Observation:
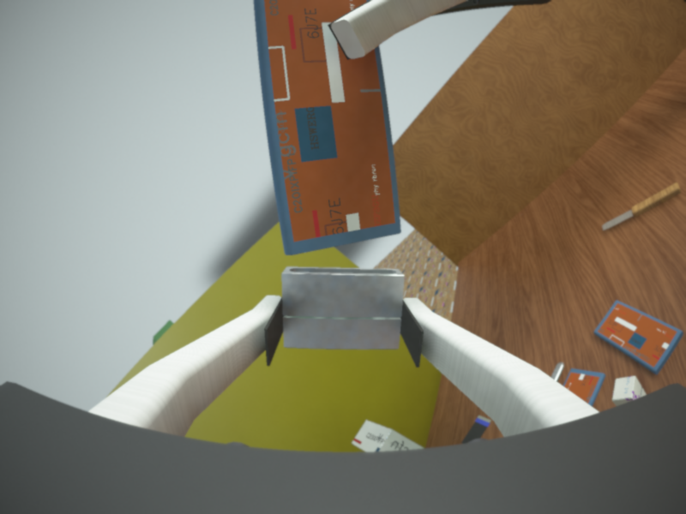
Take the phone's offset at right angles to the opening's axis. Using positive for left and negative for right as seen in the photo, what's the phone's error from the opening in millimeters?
-1 mm
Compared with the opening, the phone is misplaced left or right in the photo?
Right
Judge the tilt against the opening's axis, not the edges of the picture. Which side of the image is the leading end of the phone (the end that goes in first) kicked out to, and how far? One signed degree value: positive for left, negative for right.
-8°
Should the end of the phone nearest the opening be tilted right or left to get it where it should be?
left
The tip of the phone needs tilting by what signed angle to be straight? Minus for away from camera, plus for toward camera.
+6°
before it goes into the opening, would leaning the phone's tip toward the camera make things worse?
no
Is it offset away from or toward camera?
Toward
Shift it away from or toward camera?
Away
